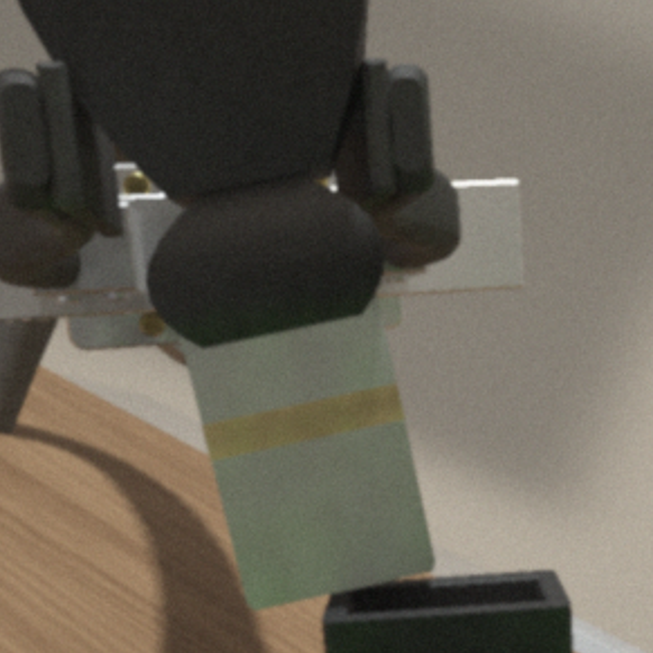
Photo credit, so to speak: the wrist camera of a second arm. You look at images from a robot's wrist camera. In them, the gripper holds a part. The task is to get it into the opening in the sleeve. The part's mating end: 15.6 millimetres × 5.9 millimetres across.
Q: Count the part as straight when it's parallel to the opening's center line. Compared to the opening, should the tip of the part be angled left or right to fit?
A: Left.

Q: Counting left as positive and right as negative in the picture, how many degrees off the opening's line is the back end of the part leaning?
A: 8°

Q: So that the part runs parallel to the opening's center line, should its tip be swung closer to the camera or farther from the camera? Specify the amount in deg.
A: Farther, 1 degree

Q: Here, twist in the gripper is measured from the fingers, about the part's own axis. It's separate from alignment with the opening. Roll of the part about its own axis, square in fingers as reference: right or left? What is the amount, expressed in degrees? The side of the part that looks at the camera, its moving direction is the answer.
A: Left, 9 degrees

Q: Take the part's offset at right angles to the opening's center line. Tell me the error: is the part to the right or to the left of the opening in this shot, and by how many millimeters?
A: To the left, 8.3 millimeters

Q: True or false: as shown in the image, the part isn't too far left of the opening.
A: False

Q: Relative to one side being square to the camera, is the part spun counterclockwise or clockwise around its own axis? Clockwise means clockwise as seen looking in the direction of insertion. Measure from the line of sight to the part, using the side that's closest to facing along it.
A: Clockwise

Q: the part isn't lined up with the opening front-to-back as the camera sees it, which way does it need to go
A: forward, toward the camera

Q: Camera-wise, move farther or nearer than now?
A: Nearer
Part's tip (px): (345, 581)
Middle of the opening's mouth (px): (445, 594)
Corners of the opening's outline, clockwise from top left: (351, 589), (536, 576), (546, 599), (345, 613)
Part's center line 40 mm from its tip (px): (231, 96)
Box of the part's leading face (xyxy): [254, 553, 432, 611]
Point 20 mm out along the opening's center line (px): (428, 352)
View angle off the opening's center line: 72 degrees
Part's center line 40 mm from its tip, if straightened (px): (302, 85)
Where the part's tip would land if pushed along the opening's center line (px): (346, 595)
